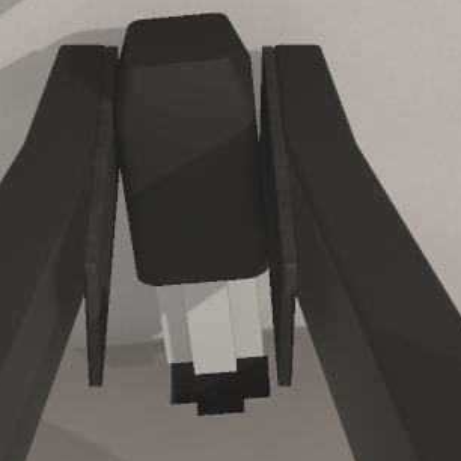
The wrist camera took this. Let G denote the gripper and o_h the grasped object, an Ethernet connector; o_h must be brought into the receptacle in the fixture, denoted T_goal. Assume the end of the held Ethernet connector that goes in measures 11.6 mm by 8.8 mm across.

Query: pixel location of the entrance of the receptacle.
x=219, y=379
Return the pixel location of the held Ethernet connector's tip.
x=215, y=342
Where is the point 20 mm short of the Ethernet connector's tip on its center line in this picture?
x=198, y=211
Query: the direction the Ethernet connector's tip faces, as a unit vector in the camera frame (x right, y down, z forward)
[0.10, 0.87, 0.49]
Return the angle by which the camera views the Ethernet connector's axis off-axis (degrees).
48
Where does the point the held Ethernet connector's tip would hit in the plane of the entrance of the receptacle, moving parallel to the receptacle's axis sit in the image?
x=220, y=380
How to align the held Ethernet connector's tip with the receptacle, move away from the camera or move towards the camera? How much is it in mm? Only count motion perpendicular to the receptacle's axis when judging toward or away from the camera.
0.1 mm away
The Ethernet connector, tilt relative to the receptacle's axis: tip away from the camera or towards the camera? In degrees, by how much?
0°
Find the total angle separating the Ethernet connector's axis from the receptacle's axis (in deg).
0
